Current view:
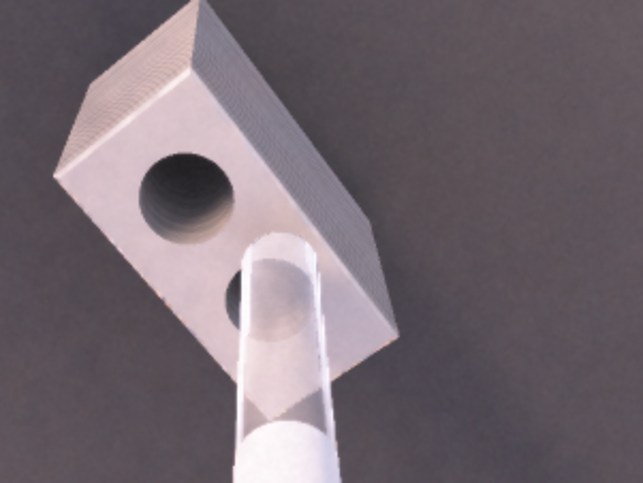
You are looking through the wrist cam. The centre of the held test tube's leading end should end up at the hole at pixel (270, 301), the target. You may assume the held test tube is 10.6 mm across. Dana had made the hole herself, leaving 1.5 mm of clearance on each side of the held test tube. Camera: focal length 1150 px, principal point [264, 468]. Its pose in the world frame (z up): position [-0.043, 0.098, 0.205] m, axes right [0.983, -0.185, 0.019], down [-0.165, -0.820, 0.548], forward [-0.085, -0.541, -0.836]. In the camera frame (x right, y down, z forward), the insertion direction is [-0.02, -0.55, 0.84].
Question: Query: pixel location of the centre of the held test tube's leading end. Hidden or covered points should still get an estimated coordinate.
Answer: [279, 264]

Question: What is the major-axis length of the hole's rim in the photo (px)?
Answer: 91 px

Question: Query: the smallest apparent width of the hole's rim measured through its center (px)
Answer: 82 px

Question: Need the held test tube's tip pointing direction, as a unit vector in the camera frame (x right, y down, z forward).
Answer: [0.00, -0.55, 0.84]

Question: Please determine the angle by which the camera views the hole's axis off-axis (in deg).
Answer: 25°

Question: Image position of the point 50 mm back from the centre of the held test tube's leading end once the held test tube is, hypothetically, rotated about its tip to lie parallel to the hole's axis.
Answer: [294, 457]

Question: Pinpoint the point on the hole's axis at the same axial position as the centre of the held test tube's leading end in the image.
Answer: [271, 319]

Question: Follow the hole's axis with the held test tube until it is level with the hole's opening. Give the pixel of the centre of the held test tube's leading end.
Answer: [278, 247]

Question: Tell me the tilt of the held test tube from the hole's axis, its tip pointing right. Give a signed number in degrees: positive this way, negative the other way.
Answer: 1

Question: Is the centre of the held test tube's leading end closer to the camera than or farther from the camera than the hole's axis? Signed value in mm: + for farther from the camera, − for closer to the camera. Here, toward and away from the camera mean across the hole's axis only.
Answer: -8

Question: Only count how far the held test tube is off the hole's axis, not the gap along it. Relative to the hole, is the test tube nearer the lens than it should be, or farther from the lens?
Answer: Nearer

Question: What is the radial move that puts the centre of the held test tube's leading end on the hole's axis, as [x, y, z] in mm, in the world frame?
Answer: [-2.7, -8.0, 0.0]

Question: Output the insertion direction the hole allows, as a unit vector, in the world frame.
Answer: [0.00, 0.00, -1.00]

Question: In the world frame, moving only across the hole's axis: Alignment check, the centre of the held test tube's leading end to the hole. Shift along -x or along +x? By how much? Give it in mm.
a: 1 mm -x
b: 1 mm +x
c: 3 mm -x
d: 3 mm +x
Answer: c
